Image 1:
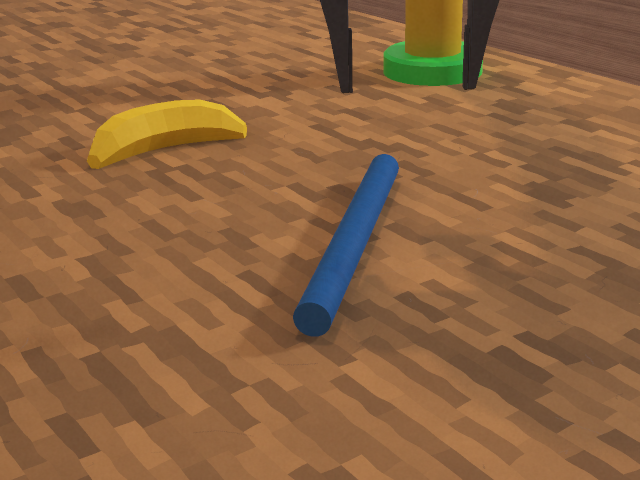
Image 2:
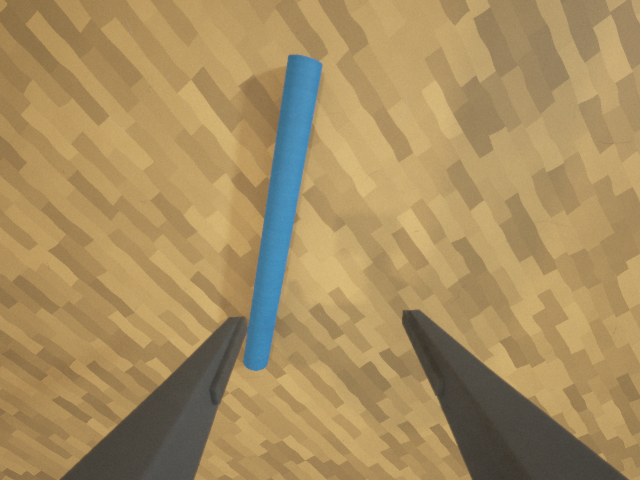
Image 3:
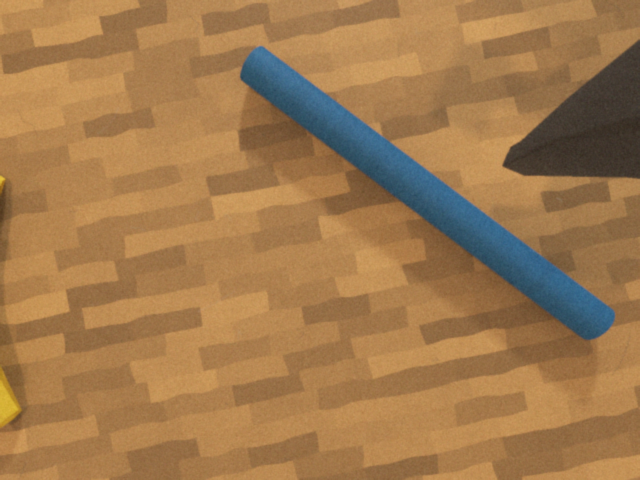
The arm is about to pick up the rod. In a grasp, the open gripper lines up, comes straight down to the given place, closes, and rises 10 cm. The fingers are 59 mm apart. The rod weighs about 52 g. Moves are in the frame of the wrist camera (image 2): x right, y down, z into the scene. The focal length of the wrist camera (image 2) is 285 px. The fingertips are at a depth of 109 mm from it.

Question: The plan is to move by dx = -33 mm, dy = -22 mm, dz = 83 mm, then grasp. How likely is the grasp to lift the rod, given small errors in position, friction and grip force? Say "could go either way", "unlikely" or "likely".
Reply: could go either way

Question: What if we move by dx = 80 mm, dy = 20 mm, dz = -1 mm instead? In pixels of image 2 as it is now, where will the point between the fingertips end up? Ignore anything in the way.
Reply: (535, 373)

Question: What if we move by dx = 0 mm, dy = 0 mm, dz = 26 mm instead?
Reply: (322, 304)

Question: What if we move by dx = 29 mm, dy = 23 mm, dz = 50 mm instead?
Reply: (374, 336)

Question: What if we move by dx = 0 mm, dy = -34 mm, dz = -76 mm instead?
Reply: (337, 207)
